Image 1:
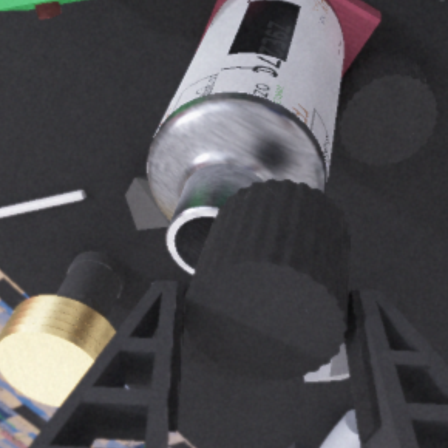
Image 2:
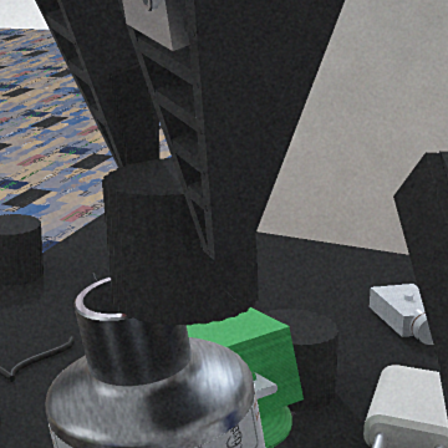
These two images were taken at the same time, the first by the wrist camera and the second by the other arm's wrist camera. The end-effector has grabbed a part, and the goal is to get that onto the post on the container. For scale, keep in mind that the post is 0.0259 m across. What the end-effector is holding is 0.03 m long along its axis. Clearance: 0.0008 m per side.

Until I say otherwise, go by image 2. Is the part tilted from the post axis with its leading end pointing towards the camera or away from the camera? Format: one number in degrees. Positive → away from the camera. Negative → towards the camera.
-2.9

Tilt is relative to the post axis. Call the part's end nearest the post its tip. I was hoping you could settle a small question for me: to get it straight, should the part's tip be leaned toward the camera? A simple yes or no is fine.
No

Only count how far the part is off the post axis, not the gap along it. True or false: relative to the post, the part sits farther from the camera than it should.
False

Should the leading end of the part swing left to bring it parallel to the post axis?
No

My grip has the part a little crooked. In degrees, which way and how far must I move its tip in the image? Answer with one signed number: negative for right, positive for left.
-6.6°
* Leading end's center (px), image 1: [278, 241]
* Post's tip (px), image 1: [213, 248]
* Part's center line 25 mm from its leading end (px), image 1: [263, 311]
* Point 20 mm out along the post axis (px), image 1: [195, 306]
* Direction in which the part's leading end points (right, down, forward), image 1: [0.25, -0.69, 0.68]
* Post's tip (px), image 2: [125, 294]
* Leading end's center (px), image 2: [184, 297]
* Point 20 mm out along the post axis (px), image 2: [109, 220]
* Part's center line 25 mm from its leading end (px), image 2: [177, 194]
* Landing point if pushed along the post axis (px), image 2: [185, 305]
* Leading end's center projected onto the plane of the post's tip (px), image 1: [280, 235]

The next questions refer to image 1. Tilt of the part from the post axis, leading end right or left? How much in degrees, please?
Right, 1.0 degrees

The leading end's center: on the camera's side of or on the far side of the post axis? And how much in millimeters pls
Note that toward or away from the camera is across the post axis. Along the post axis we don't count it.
Camera's side, 9.7 mm

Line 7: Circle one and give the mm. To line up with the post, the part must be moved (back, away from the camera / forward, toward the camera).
Back, away from the camera, 9.7 mm
